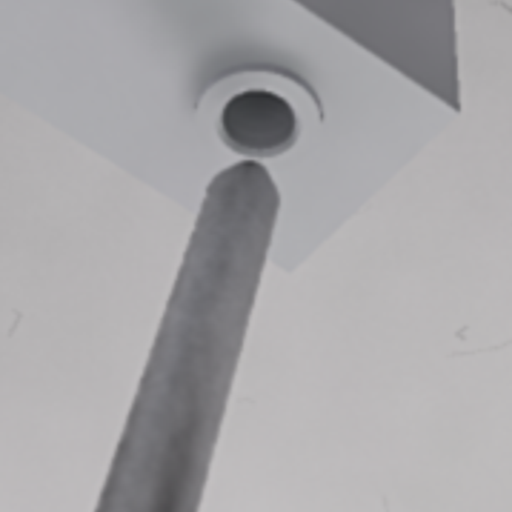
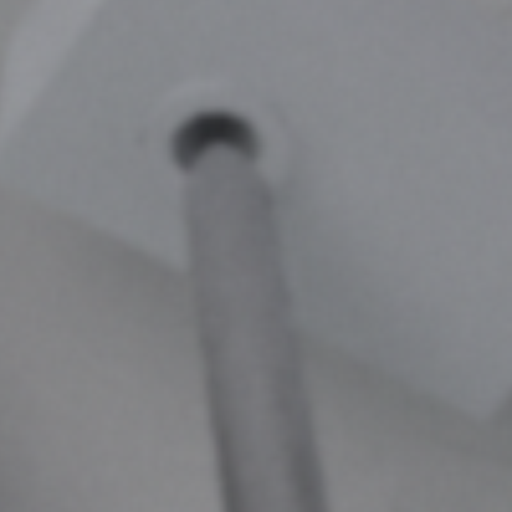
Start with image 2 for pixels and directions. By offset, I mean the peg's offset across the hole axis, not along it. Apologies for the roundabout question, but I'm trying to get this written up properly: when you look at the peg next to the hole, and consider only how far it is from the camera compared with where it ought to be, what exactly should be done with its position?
Move it farther from the camera
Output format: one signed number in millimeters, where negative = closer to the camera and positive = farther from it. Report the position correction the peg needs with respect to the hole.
2.3
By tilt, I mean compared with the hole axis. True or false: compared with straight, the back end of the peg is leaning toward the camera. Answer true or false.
false
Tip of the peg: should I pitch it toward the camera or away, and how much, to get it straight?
Away, 8.1°
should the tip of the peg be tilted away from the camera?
yes
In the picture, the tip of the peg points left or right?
left
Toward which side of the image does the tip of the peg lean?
Left
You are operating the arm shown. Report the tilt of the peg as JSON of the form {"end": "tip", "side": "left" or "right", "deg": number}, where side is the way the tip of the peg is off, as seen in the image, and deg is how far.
{"end": "tip", "side": "left", "deg": 5.4}
